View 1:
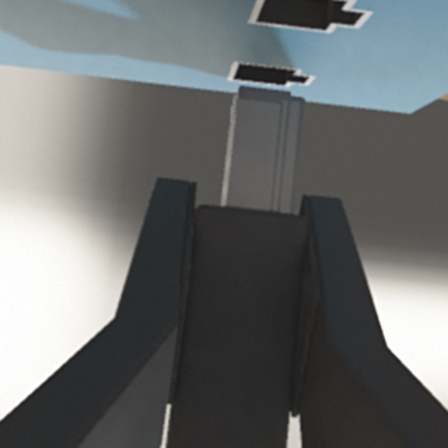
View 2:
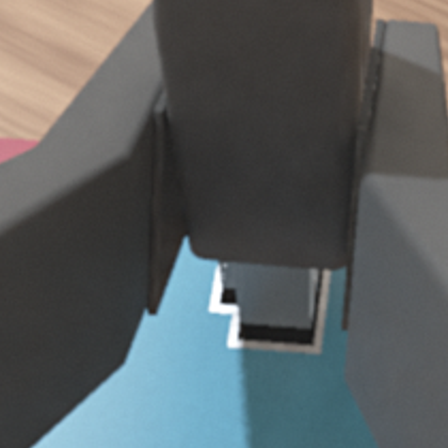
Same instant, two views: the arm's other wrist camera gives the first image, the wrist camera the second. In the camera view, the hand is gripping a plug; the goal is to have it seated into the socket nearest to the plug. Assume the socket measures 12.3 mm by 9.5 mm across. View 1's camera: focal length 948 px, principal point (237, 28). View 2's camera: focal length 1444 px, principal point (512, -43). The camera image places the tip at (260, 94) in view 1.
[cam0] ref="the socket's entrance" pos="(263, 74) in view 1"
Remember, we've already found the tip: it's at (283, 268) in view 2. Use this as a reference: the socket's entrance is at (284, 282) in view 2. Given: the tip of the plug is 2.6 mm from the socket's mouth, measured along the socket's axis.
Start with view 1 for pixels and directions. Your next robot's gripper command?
It's lined up and straight, so guide it straight in.
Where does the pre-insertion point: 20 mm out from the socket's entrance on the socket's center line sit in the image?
(247, 230)
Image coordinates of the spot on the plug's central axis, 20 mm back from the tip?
(244, 251)
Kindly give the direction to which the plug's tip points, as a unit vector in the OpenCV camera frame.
[0.11, -0.97, 0.22]
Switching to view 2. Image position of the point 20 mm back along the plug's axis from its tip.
(279, 164)
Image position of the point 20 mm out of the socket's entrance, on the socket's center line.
(278, 182)
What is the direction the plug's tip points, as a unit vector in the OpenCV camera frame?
[-0.11, 0.61, 0.79]
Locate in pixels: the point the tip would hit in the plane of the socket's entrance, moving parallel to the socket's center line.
(284, 280)
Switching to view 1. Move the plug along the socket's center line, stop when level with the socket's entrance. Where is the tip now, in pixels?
(263, 75)
